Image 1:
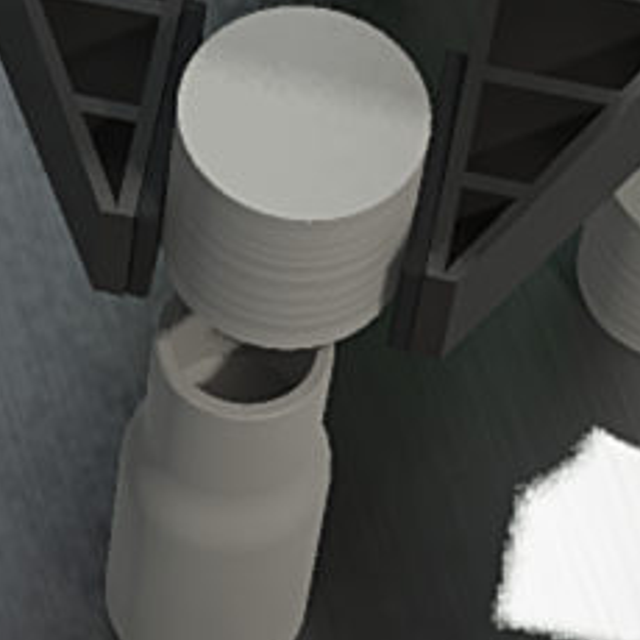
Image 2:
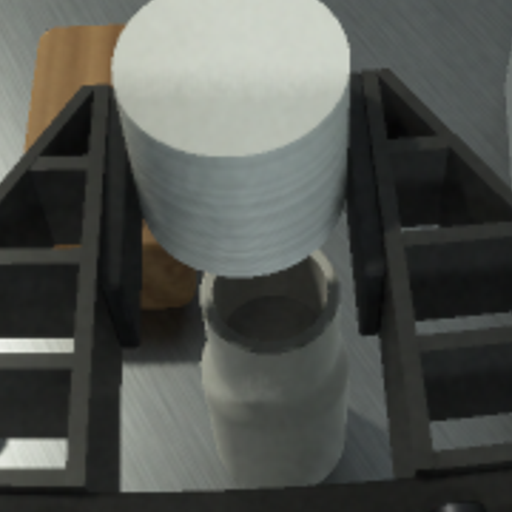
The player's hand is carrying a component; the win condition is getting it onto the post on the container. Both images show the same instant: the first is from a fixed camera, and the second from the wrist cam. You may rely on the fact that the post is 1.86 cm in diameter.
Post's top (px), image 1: (244, 340)
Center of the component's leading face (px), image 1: (282, 245)
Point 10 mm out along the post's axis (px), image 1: (252, 289)
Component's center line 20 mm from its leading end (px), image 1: (300, 133)
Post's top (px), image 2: (270, 290)
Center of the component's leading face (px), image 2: (242, 189)
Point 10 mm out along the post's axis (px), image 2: (267, 253)
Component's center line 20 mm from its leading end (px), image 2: (232, 82)
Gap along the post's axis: 22.1 mm
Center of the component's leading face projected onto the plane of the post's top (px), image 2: (251, 279)
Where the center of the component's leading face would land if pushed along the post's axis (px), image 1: (264, 360)
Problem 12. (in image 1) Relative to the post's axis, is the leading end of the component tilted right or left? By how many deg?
0°
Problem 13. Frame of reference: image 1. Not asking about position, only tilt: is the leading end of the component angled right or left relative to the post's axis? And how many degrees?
0°
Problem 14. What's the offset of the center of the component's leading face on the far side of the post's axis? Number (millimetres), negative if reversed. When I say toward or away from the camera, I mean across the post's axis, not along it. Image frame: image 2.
2.0
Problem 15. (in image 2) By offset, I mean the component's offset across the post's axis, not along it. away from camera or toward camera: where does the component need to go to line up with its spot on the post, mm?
toward camera, 2.0 mm
